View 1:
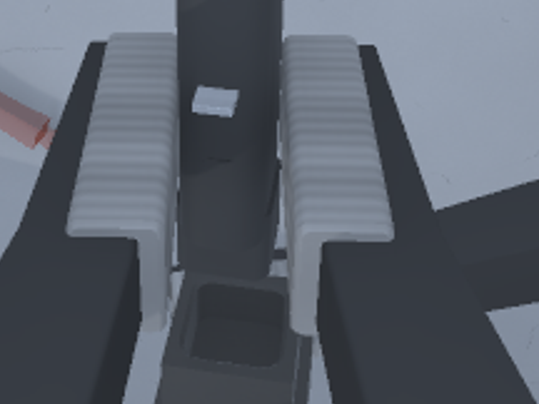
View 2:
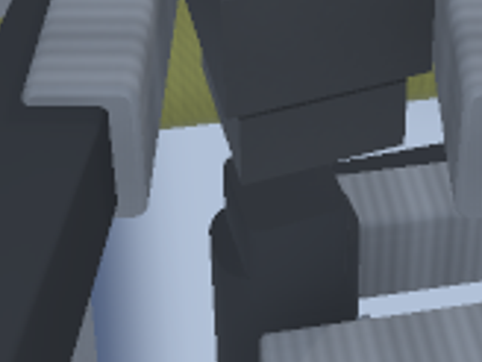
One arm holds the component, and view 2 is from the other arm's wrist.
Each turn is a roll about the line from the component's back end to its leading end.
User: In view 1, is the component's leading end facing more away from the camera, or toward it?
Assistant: away

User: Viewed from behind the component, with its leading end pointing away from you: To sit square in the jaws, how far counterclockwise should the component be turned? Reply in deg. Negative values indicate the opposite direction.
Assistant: 10

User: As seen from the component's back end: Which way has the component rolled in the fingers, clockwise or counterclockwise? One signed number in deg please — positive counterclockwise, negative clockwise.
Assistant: -10

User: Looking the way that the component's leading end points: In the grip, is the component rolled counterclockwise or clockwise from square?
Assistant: clockwise

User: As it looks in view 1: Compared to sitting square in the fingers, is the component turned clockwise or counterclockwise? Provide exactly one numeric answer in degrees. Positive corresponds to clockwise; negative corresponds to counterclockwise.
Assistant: 10
